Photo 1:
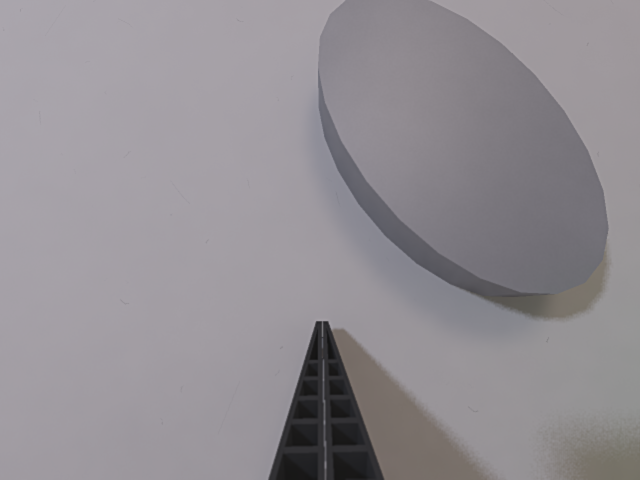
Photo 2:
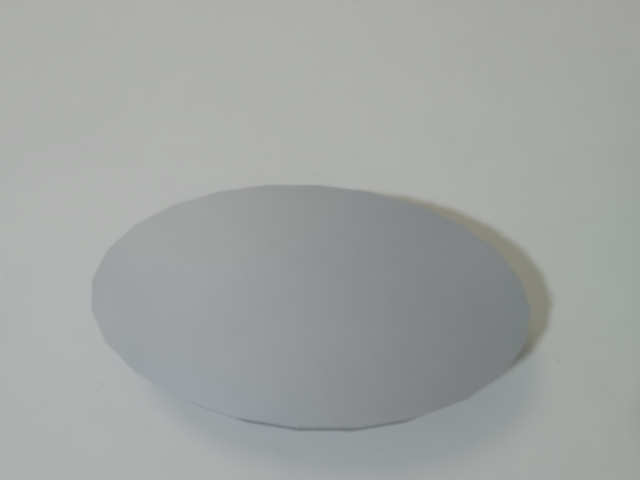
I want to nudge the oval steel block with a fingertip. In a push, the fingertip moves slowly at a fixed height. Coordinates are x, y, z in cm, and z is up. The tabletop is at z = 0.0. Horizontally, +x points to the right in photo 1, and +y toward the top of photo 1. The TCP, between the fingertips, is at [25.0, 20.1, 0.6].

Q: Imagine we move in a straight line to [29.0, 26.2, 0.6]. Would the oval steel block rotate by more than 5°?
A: No.
